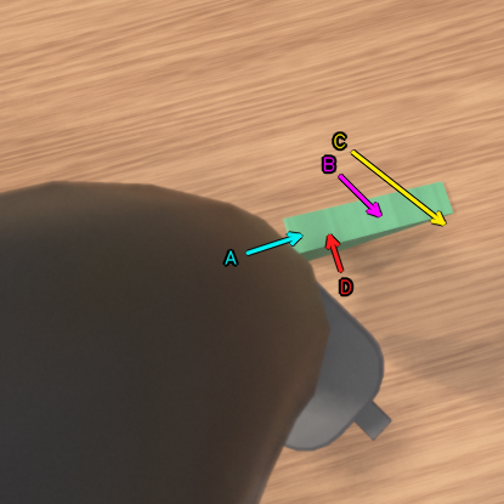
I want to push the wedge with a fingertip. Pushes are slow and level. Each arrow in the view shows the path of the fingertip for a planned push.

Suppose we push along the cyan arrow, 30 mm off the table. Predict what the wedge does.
It slides along with almost no turn.

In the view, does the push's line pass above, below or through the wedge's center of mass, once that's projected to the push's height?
Through it

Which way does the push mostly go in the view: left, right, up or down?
right
